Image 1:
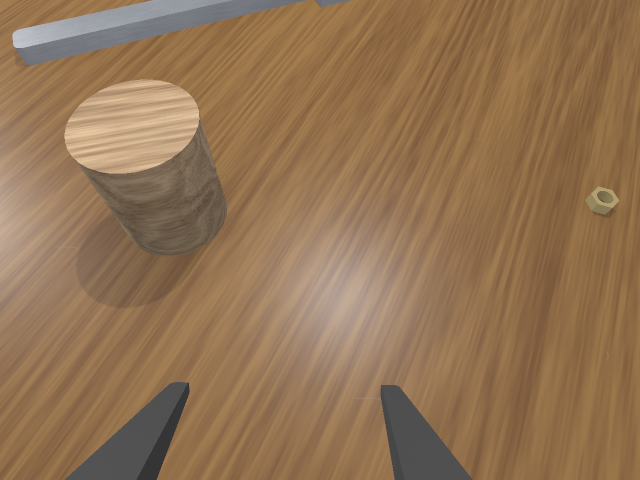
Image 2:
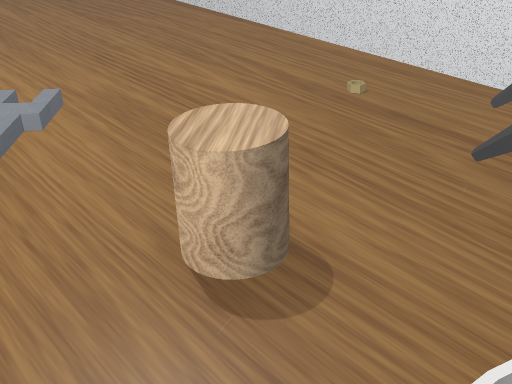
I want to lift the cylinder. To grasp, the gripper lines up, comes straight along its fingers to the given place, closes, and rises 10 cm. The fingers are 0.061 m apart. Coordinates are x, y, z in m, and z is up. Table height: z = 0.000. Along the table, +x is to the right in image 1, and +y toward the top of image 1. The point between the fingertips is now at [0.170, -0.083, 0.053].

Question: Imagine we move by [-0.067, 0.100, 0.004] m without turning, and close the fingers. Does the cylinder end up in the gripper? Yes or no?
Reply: Yes
